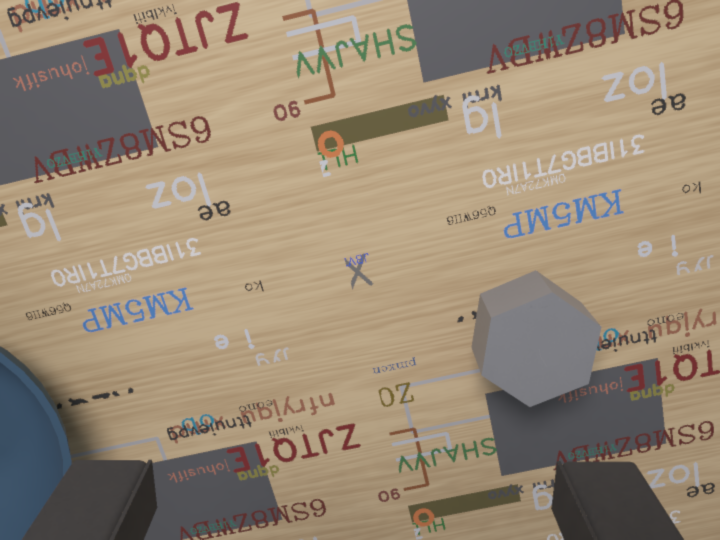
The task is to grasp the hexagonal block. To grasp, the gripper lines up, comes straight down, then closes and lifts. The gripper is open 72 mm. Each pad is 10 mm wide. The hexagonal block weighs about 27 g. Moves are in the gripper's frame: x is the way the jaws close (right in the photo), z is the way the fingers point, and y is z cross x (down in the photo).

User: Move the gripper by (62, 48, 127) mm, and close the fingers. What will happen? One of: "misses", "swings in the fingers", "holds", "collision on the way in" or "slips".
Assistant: slips

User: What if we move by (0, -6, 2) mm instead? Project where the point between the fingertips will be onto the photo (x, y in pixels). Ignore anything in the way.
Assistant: (354, 450)

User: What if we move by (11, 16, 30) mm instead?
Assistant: (403, 463)
